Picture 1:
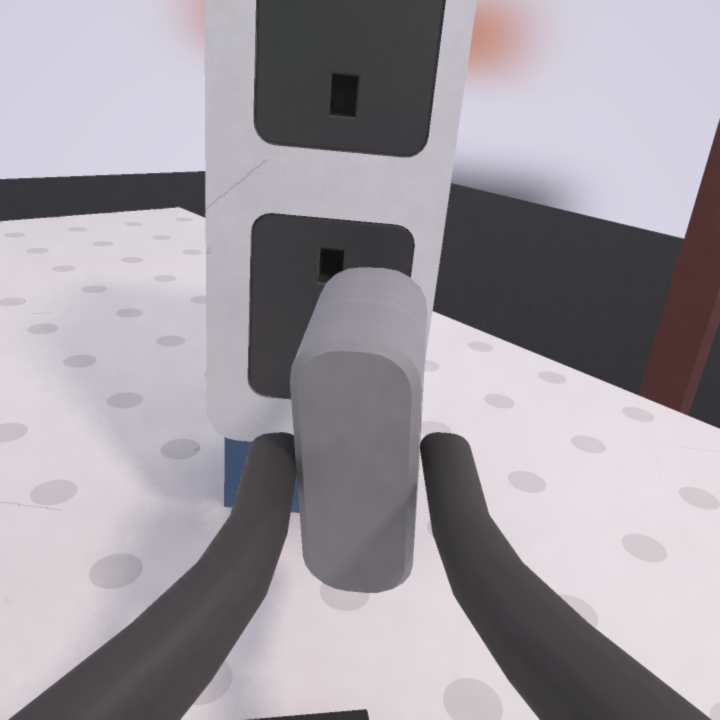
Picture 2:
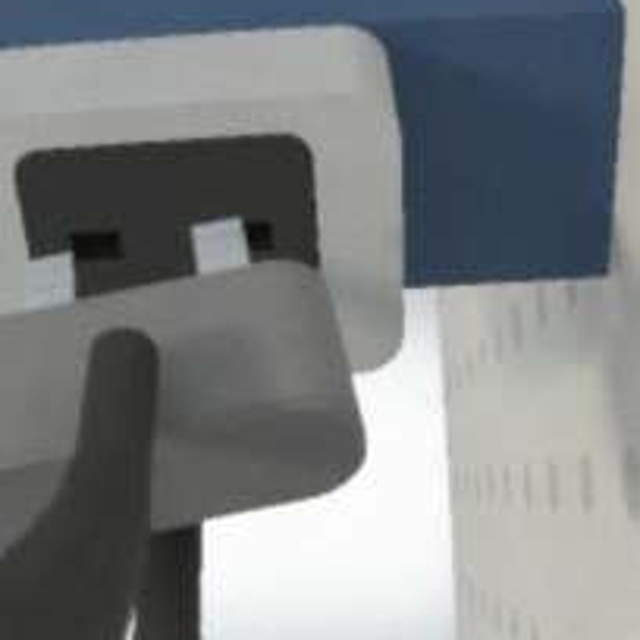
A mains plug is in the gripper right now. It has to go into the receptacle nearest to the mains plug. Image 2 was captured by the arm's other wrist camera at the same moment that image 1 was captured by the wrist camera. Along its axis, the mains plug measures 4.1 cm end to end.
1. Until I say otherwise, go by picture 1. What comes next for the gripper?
Tilt the mains plug's tail end 6 deg to the right and 7 deg nearer to the camera, pivoting on its leading end. Turn it 5 deg clockwise, as seen from its tail end. Move the mains plug 11.4 mm to the left and 2.1 mm further from the camera. Then slide it straight in.
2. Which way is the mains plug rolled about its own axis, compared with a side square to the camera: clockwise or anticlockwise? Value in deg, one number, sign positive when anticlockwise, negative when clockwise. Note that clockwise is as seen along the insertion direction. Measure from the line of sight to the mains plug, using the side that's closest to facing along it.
8
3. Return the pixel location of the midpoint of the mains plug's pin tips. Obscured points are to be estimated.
(382, 342)
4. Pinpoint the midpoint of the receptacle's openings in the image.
(327, 315)
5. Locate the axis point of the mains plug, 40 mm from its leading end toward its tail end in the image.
(356, 482)
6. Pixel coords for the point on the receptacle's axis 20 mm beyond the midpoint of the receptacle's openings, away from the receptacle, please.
(321, 352)
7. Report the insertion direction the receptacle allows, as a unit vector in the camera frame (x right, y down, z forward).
[0.01, -0.41, 0.91]
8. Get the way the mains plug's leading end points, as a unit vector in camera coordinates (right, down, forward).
[0.12, -0.51, 0.85]
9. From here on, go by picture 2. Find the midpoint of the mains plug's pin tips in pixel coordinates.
(134, 249)
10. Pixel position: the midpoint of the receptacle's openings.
(171, 243)
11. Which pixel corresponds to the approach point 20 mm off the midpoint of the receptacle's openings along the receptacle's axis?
(162, 326)
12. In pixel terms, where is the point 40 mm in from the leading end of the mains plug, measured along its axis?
(158, 480)
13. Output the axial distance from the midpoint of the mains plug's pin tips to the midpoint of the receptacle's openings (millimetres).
18.1 mm
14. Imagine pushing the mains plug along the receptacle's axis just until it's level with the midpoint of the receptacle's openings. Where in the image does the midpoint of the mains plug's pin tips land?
(145, 177)
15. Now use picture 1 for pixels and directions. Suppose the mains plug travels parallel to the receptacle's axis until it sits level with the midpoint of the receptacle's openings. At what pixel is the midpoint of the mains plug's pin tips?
(380, 309)
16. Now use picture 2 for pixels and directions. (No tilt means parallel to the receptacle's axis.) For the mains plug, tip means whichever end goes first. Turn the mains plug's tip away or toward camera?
away
